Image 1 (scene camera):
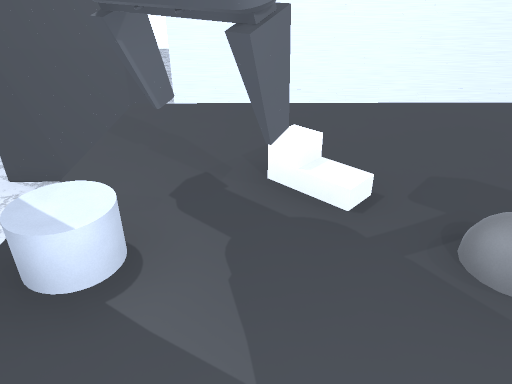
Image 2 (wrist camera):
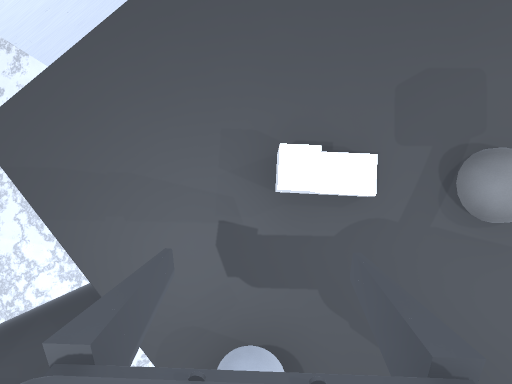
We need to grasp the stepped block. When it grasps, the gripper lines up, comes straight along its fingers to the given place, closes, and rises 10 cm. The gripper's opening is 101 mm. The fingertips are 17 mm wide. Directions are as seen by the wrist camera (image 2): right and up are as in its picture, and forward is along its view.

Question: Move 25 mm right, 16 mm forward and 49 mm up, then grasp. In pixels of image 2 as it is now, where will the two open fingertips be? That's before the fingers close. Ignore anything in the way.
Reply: [221, 177] and [382, 179]

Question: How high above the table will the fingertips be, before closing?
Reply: 43 mm

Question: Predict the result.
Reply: The fingers miss it, and close on air.
